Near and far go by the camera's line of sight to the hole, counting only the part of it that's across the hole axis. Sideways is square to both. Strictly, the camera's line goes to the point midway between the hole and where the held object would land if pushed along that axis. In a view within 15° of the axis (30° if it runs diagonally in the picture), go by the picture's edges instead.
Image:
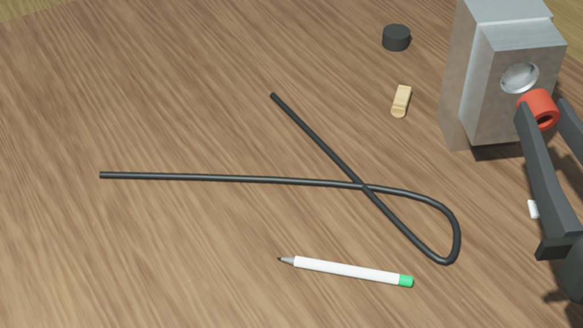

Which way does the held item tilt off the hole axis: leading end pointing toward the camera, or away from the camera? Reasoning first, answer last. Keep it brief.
If it were straight, the held item would be seen about 47° from end-on
It's seen about 56° from end-on
Its back end leans 56 - 47 = 9° away from the camera, so its leading end points toward the camera
Answer: toward
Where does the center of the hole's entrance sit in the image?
[519, 78]
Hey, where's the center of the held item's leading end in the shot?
[532, 100]
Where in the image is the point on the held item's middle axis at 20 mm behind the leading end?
[543, 120]
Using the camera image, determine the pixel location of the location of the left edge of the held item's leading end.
[516, 108]
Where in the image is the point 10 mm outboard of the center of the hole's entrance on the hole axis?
[524, 85]
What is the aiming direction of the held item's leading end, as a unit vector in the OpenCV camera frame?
[-0.20, -0.78, 0.59]
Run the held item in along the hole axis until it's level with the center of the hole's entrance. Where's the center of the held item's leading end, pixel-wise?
[519, 79]
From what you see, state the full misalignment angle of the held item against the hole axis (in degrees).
9°
